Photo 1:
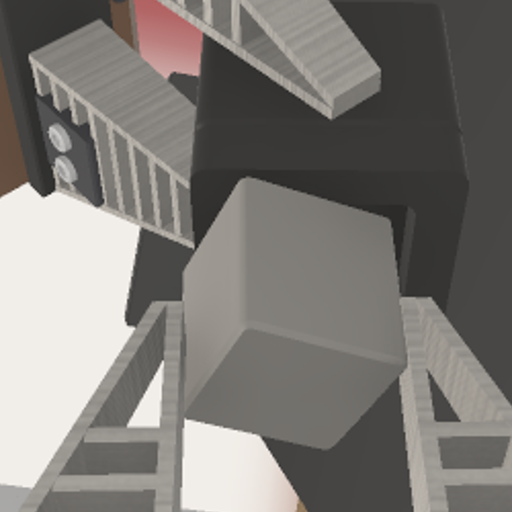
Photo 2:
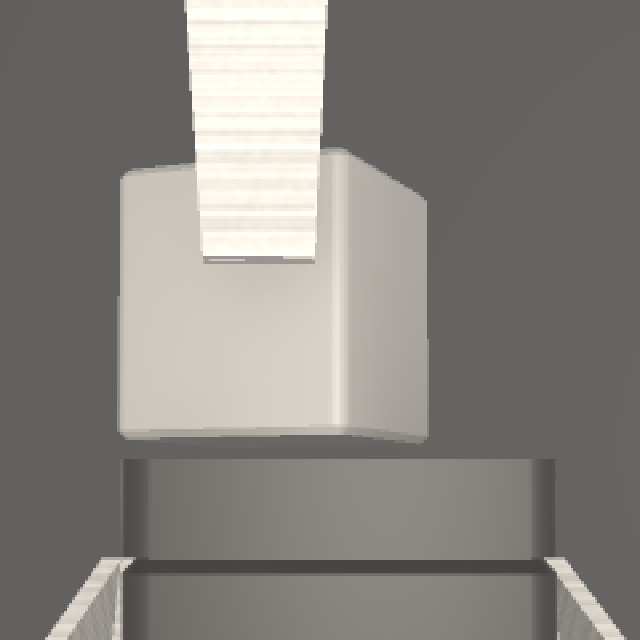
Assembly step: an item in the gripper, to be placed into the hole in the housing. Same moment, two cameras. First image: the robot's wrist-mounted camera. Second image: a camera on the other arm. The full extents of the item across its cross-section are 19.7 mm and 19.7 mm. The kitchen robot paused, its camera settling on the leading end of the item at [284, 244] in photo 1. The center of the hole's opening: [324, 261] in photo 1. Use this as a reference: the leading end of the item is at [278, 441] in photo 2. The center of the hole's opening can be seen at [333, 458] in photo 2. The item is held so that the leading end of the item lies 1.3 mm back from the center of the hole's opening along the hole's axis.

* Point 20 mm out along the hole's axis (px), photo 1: [328, 396]
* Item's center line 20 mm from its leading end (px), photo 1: [290, 383]
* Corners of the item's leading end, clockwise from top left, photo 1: [245, 175], [387, 218], [319, 305], [187, 270]
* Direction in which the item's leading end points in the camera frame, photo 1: [-0.01, -0.73, 0.69]
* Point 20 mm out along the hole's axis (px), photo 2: [333, 224]
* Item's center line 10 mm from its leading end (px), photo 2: [278, 319]
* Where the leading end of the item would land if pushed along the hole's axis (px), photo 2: [278, 458]
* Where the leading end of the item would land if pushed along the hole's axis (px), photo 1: [284, 236]
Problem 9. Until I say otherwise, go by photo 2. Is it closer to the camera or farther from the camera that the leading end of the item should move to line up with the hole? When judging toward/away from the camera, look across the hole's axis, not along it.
Farther
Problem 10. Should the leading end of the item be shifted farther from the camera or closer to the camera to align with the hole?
Farther
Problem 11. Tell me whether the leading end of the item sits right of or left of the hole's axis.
Left
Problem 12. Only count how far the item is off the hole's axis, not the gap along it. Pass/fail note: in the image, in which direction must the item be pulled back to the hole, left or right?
Right
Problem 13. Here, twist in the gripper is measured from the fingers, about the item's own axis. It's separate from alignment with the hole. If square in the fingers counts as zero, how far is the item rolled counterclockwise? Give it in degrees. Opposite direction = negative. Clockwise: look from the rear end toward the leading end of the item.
-24
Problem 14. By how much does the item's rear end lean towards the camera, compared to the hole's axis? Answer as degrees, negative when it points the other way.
-2
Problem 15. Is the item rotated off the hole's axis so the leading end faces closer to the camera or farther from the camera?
Closer
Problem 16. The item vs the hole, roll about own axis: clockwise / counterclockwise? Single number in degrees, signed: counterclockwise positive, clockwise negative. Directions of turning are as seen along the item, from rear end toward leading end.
-24
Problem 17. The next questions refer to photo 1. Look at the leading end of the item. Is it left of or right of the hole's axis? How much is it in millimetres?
Left, 4.9 mm
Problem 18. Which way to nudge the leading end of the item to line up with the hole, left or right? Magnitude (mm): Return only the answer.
Right, 4.9 mm
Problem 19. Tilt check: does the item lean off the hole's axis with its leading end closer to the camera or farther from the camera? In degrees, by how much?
0 degrees
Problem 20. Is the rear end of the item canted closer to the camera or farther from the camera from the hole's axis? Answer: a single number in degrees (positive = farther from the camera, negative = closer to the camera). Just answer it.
0
